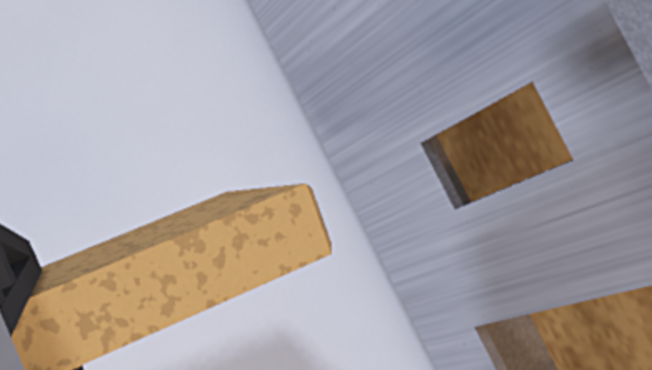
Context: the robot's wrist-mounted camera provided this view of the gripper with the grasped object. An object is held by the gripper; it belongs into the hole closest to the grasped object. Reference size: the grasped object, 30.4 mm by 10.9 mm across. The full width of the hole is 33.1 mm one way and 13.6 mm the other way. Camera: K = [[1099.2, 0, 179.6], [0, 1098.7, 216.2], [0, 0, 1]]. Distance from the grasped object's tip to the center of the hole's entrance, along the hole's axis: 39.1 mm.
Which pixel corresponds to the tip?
(281, 217)

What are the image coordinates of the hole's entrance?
(490, 150)

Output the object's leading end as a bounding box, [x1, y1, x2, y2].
[237, 188, 331, 243]

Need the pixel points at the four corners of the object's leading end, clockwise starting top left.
(237, 195), (312, 188), (331, 243), (255, 242)

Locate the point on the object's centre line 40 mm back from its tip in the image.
(45, 317)

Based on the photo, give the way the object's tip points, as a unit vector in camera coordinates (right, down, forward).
[0.88, -0.36, 0.31]

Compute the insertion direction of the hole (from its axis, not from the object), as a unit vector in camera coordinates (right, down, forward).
[0.84, -0.39, 0.38]

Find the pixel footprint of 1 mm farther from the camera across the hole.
3.9

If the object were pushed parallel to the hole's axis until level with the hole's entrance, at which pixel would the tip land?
(466, 127)

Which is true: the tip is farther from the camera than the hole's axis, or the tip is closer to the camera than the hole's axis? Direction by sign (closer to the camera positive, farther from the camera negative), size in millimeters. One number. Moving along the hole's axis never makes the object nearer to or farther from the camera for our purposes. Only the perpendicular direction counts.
-2.7

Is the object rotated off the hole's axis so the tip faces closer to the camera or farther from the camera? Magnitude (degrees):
Closer, 4°

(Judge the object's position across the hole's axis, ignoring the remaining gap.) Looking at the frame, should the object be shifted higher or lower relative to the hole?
Lower

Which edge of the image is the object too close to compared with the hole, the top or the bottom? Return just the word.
top

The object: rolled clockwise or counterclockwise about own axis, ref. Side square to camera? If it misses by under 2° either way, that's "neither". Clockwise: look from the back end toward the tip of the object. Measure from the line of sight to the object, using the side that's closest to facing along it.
Clockwise

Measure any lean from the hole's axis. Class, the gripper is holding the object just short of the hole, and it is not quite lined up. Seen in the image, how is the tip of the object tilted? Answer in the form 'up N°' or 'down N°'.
down 3°

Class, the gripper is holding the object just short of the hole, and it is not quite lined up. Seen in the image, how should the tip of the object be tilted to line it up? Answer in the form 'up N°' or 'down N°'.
up 3°

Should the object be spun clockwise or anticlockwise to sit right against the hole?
anticlockwise

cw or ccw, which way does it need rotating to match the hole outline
ccw

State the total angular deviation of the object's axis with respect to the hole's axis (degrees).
5°
